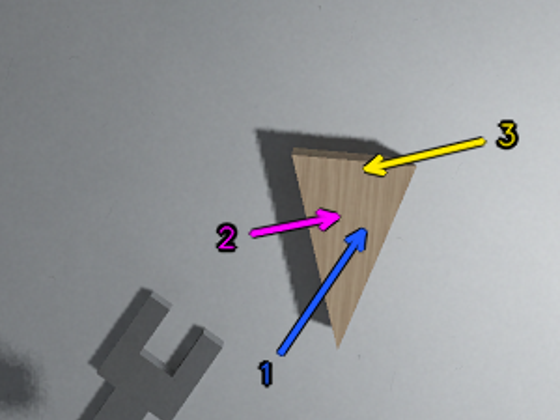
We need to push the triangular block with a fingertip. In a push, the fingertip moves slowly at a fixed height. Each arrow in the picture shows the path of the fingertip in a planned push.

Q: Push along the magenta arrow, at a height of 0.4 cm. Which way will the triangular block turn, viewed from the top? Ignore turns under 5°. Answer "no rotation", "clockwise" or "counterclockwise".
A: no rotation
